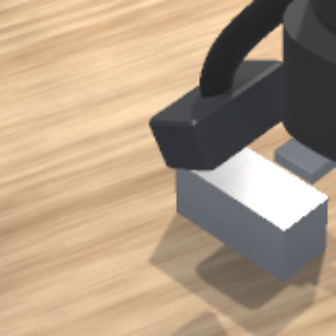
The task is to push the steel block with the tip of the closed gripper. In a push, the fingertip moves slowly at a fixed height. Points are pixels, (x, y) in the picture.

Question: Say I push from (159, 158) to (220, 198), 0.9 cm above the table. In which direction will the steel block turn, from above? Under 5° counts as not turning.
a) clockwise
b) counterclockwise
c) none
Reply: c
